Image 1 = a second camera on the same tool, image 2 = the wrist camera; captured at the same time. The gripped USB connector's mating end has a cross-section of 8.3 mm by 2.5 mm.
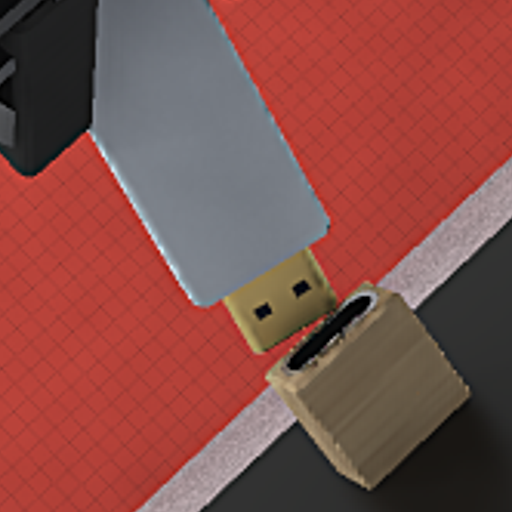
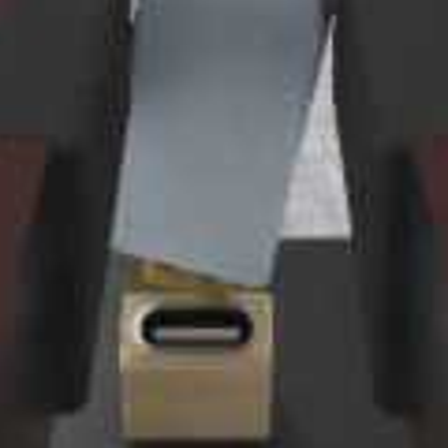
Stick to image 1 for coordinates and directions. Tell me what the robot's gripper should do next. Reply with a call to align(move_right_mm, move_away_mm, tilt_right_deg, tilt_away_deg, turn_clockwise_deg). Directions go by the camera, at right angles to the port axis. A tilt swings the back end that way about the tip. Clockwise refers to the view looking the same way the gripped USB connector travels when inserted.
align(1.9, -3.4, -7, -1, -12)
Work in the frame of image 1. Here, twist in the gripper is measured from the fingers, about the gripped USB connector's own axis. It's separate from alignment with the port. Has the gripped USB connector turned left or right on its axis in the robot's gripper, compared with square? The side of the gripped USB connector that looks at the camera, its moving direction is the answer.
Left
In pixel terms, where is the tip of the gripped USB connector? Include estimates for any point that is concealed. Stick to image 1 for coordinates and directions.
(296, 327)
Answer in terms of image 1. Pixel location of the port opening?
(329, 333)
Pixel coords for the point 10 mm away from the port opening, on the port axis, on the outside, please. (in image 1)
(261, 242)
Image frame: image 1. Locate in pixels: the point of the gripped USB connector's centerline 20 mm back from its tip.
(181, 127)
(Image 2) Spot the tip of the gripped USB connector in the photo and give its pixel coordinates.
(185, 278)
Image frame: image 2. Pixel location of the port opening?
(196, 327)
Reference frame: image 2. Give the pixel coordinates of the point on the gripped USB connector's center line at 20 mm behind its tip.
(212, 131)
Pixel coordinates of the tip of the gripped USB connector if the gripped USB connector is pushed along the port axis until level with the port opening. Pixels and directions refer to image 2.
(185, 282)
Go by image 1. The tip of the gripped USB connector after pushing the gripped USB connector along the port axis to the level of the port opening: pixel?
(300, 332)
